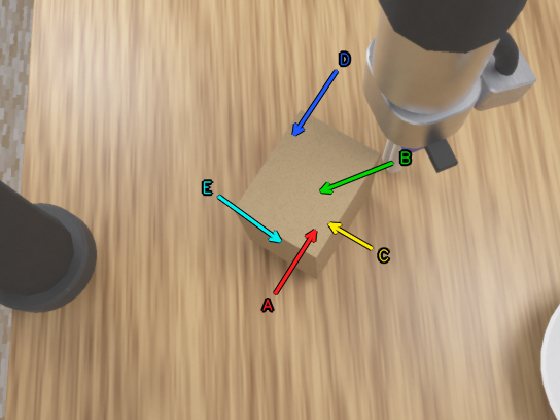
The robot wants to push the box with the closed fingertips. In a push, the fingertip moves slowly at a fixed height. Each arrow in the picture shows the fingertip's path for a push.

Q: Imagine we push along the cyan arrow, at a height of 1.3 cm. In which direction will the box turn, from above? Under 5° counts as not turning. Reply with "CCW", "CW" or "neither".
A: CCW
